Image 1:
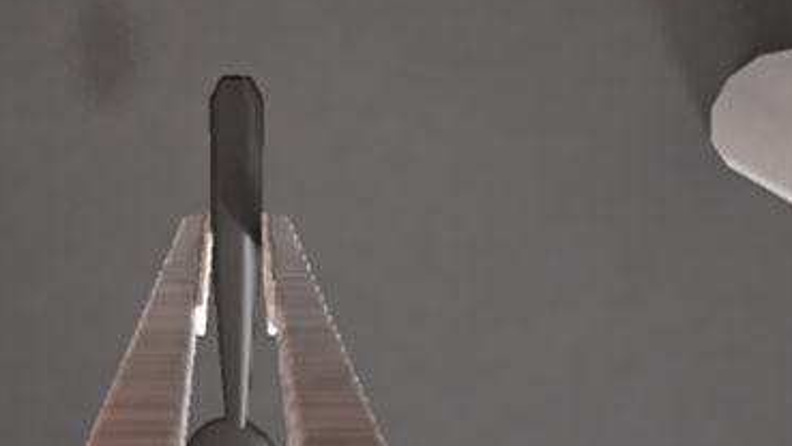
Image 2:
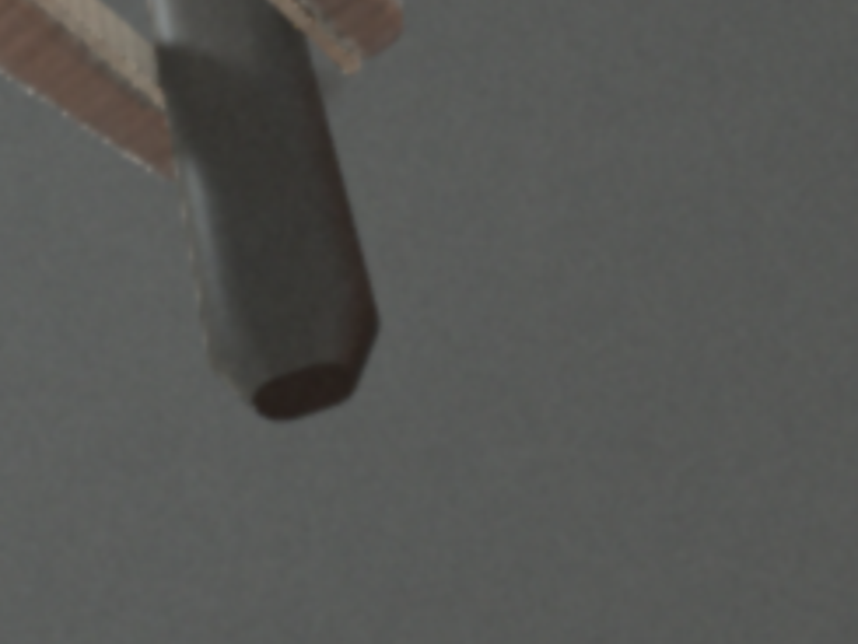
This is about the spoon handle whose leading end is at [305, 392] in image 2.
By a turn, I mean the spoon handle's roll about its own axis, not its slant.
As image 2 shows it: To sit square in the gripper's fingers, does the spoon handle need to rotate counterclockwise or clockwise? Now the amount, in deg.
19° counterclockwise
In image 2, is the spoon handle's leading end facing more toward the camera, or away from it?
Toward
